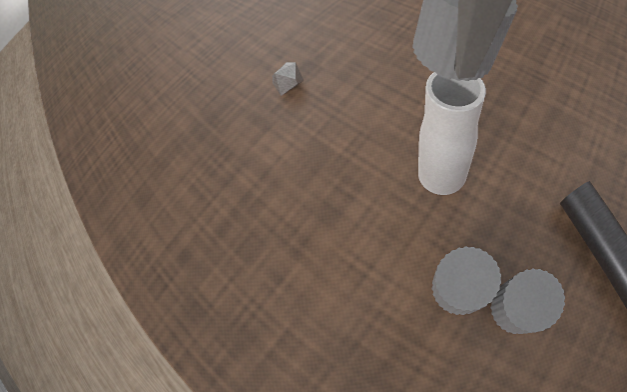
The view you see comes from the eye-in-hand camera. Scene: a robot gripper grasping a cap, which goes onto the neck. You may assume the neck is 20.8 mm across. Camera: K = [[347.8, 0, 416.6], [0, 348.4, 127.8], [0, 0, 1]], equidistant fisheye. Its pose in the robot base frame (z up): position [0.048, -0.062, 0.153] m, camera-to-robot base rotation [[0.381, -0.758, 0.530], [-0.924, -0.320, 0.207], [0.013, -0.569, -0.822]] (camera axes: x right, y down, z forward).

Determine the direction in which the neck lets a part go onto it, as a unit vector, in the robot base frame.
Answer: [0.00, 0.00, -1.00]
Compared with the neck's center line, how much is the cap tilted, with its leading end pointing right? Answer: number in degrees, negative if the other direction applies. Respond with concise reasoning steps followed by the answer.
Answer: Leading end at (453, 52)
10 mm back along its center line: (462, 26)
If it were straight, that would be at (456, 27)
The difference has a component of 5.8 px right
At about 3.49 px/mm, that's 5.8 / 3.49 = 1.7 mm
Its tail end leans asin(1.7 / 10) = 10° that way, so its leading end points left
Answer: -10
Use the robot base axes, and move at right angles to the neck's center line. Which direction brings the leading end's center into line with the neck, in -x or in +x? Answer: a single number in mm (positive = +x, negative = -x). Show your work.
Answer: Move right ≈ 2.5 mm, along [0.22, -0.97, 0.00]
Move away from the camera ≈ 1.2 mm, along [0.97, 0.22, 0.00]
x: 2.5 × 0.22 + 1.2 × 0.97 = 1.7 mm
Answer: 1.7
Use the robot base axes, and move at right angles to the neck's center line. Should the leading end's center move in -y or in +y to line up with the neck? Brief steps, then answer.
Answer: Move right ≈ 2.5 mm, along [0.22, -0.97, 0.00]
Move away from the camera ≈ 1.2 mm, along [0.97, 0.22, 0.00]
y: 2.5 × -0.97 + 1.2 × 0.22 = -2.2 mm
Answer: -y
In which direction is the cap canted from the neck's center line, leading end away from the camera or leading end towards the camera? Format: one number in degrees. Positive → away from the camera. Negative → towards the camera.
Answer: -6
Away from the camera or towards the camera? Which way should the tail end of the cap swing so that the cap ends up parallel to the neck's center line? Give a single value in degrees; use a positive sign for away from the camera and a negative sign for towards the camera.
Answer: -6
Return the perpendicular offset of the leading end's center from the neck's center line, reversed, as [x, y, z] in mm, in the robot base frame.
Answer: [1.7, -2.2, 0.0]
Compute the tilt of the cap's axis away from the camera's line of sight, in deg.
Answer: 54 degrees
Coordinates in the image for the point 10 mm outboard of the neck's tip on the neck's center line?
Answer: (459, 66)
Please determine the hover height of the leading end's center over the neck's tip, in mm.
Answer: 16.8 mm
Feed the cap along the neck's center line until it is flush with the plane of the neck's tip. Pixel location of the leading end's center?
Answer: (448, 88)
